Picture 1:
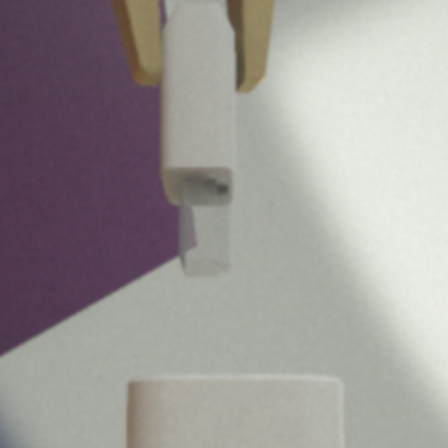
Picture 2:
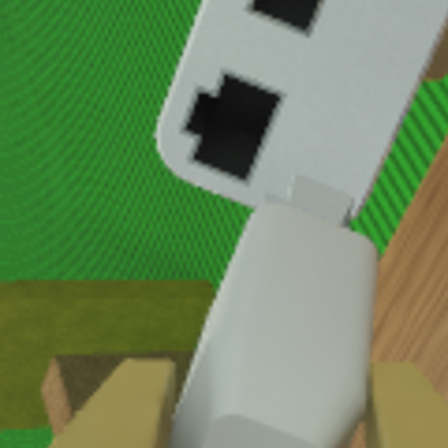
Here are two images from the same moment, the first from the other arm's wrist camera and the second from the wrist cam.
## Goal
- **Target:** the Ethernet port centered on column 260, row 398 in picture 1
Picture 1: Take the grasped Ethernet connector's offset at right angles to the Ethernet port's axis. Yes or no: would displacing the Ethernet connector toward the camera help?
No
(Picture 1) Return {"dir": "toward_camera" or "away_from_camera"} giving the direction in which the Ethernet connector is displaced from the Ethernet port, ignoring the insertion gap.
{"dir": "toward_camera"}
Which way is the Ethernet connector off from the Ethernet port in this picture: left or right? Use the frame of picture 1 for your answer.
left
